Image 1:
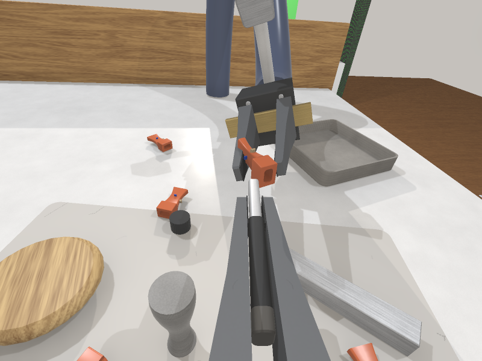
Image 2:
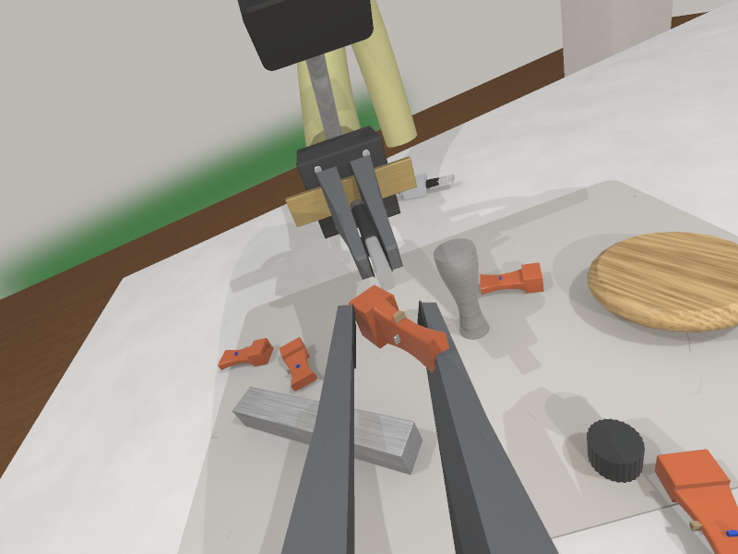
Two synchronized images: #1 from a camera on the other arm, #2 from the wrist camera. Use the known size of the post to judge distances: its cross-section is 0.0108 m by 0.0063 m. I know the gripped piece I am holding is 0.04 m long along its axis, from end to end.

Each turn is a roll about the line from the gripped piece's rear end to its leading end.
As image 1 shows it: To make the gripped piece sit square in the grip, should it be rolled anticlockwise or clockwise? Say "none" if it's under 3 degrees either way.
anticlockwise

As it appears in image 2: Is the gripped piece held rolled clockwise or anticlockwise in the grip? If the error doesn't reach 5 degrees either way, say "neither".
anticlockwise
